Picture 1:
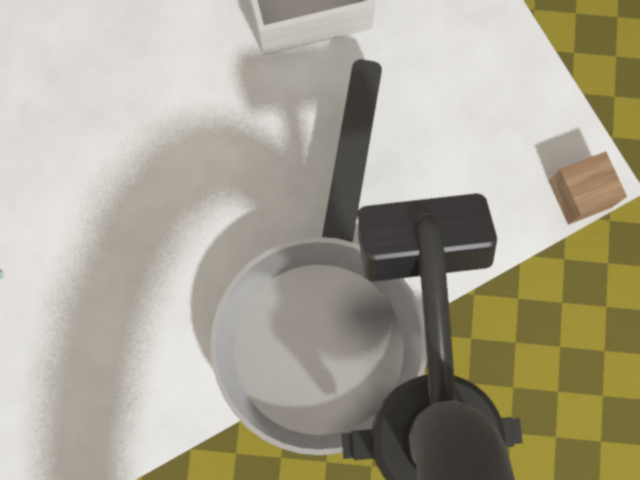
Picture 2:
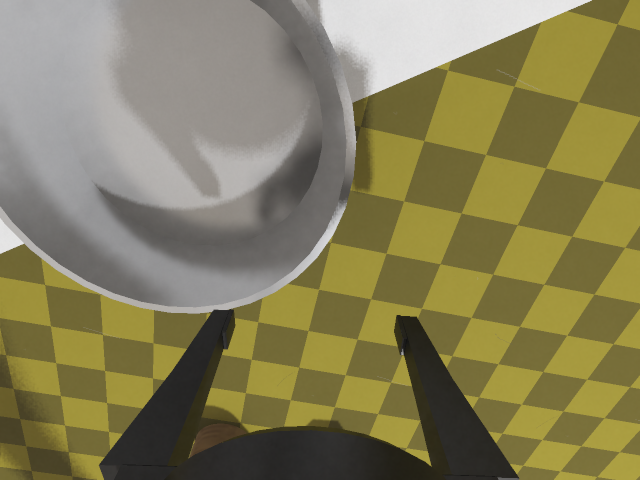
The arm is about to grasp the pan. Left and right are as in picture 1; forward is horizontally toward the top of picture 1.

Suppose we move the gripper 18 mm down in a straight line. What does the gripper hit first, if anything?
The pan
